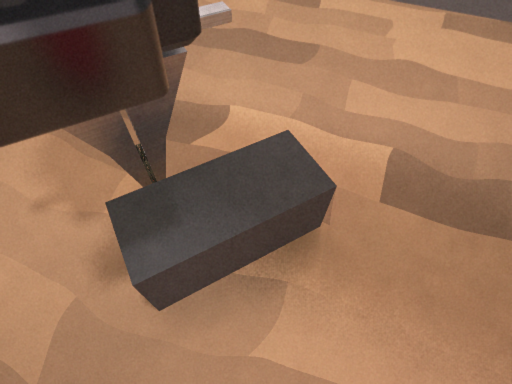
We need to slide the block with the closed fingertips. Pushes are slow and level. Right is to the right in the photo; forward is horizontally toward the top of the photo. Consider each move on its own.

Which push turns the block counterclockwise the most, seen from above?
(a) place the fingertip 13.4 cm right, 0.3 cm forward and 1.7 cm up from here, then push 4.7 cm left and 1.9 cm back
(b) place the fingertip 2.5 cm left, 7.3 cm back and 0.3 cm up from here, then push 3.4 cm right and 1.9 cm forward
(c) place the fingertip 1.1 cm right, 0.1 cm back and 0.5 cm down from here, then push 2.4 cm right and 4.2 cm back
(c)

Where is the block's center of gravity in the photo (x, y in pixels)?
[226, 216]

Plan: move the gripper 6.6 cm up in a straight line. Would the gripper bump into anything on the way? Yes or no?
No

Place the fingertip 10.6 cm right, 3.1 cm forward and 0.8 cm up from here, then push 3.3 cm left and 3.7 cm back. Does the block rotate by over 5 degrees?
No.

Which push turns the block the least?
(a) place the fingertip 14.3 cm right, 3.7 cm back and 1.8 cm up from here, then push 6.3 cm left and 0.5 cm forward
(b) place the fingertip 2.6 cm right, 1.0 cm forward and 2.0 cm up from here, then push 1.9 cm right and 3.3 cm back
(b)
